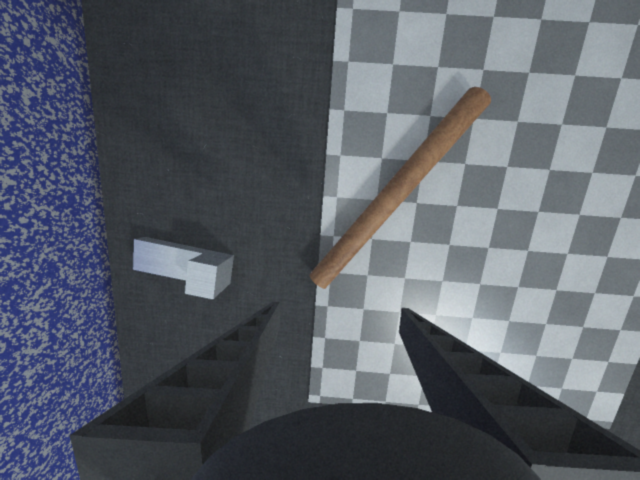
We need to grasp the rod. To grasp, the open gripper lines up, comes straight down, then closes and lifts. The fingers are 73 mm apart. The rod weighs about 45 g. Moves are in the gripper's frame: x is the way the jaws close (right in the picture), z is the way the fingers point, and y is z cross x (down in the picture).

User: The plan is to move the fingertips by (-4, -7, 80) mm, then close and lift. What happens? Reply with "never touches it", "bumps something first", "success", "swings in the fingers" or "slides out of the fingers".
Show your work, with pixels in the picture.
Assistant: Open fingertips: (293, 263) and (370, 267)
Their height above the table: 17 mm
Way in: clear.
The fingers overlap it by 4 mm from their tips.
They meet a corner or a slope.
That's too steep for friction to hold.
Answer: slides out of the fingers

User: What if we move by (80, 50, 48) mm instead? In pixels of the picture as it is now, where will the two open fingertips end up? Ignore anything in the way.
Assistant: (384, 342) and (471, 347)
